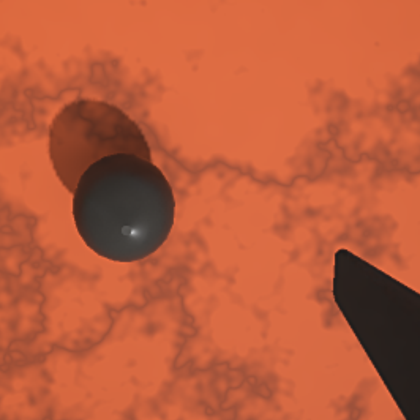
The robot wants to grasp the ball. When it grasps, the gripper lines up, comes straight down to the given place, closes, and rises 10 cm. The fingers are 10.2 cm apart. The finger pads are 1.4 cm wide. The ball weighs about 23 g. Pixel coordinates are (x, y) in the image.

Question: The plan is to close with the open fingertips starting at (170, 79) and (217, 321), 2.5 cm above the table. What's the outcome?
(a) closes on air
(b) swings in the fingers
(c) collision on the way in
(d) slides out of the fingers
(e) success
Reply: a
